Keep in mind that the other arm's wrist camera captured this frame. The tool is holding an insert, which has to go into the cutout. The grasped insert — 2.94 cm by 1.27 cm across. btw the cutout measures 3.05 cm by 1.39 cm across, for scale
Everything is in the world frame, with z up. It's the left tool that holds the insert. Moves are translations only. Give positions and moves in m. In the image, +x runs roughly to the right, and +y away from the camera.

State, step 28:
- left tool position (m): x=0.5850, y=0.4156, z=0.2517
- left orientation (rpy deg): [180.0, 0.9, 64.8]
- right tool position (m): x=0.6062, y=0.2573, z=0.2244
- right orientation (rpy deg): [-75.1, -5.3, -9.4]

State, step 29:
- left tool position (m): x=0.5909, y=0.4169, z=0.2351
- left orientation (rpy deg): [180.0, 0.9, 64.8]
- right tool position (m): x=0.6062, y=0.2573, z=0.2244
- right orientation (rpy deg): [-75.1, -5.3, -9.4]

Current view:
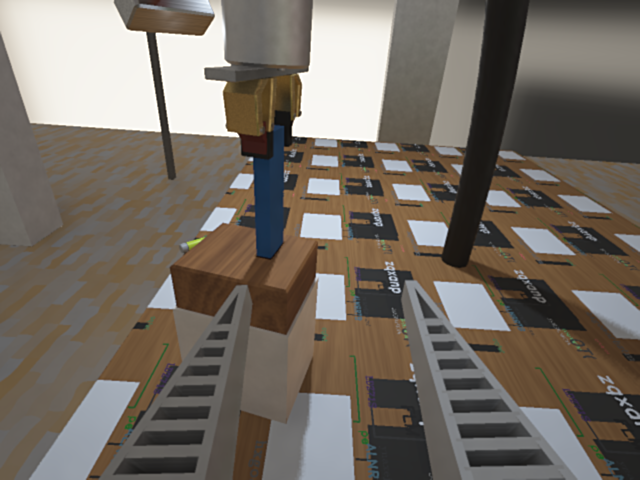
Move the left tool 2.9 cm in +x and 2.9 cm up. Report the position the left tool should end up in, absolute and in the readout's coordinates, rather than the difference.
x=0.6199, y=0.4169, z=0.2641

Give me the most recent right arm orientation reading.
[-75.1, -5.3, -9.4]

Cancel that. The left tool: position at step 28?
x=0.5850, y=0.4156, z=0.2517
